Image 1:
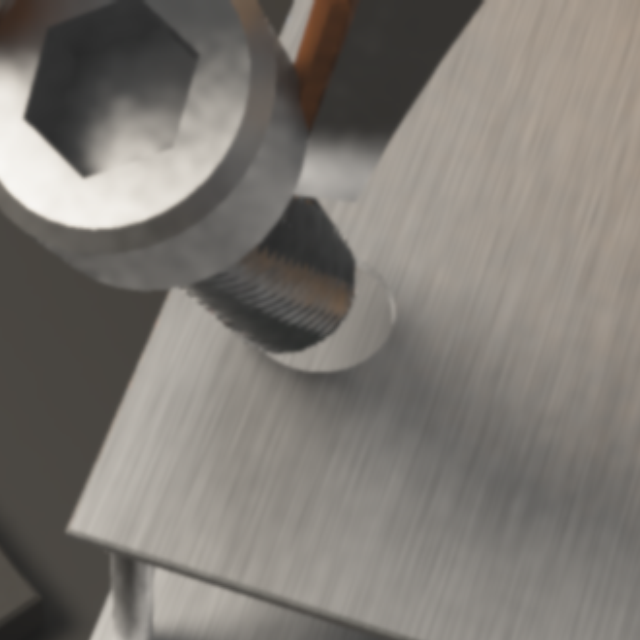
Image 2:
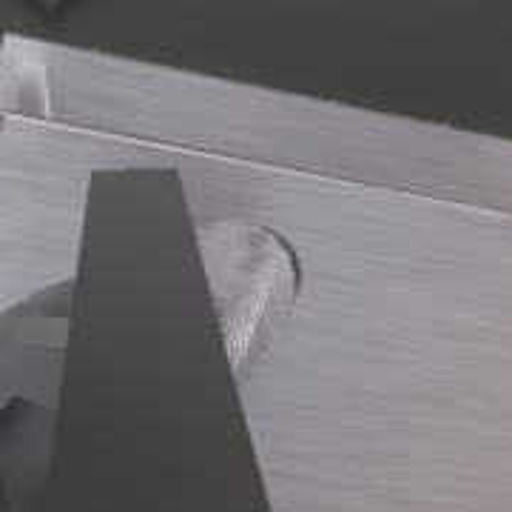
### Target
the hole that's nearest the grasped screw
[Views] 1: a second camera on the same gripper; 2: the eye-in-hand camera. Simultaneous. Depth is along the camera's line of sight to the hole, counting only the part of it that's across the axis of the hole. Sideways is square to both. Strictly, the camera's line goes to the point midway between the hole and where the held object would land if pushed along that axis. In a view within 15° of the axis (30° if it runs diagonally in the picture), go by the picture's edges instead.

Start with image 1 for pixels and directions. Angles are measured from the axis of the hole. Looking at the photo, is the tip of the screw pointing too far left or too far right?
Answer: It's pointing too far right.
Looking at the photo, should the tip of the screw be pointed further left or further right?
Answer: It should be pointed further left.
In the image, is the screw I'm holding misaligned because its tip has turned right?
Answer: Yes
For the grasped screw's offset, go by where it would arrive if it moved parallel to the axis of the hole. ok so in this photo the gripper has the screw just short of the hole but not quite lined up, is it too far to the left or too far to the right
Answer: too far to the left
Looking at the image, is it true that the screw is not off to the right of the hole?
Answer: Yes
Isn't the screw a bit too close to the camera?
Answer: Yes
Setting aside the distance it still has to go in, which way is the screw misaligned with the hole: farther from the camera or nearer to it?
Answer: Nearer
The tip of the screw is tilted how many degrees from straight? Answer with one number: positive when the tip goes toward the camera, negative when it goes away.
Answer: -24°
